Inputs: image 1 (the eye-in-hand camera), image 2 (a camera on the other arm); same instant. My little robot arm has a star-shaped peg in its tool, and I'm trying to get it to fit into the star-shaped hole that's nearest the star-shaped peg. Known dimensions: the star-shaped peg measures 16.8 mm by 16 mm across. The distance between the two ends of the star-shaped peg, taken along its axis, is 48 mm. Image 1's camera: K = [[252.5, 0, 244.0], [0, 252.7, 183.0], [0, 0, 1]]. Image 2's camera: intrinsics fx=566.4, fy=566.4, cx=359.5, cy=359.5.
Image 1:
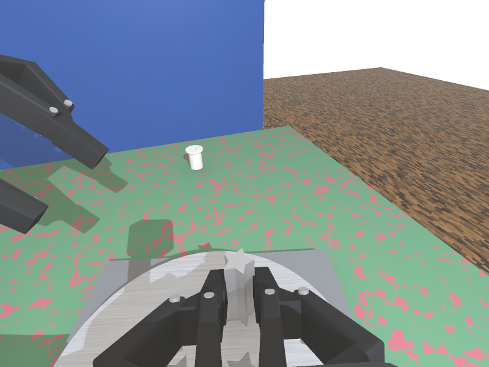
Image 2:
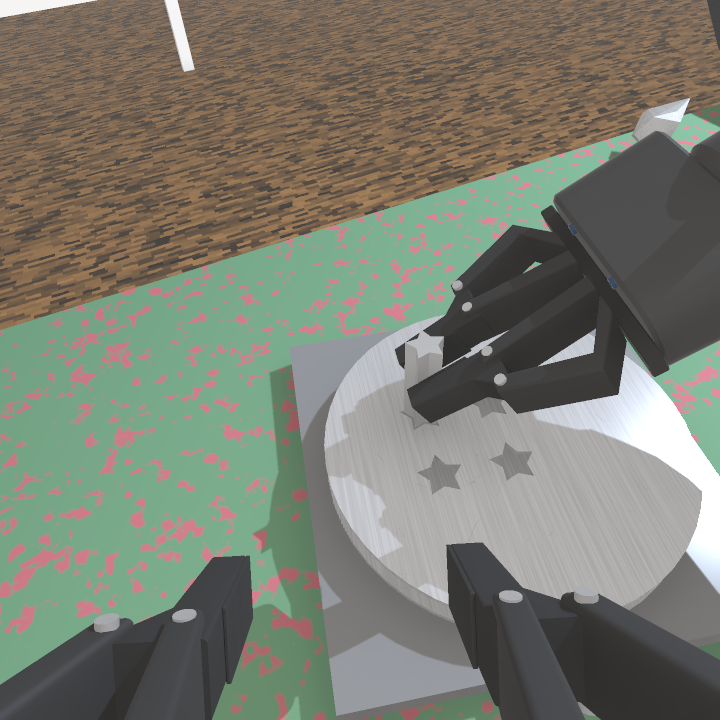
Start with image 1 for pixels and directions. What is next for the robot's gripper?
It's lined up and straight, so guide it straight in.
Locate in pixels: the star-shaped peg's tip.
(240,310)
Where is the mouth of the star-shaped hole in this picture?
(240,310)
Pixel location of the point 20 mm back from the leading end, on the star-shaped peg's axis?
(239,292)
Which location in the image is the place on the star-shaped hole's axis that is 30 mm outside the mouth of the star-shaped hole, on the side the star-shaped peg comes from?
(238,281)
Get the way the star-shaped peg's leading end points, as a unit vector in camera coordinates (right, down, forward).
[0.03, 0.83, 0.56]
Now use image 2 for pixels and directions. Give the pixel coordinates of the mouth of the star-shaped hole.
(422,413)
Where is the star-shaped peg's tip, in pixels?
(422,413)
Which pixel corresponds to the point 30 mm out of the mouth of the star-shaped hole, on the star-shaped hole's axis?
(424,372)
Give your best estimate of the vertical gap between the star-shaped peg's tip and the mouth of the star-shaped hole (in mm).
0.2
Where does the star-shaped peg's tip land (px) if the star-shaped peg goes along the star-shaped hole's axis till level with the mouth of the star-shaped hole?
(422,413)
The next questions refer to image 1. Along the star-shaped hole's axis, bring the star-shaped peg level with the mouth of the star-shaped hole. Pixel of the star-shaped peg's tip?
(240,310)
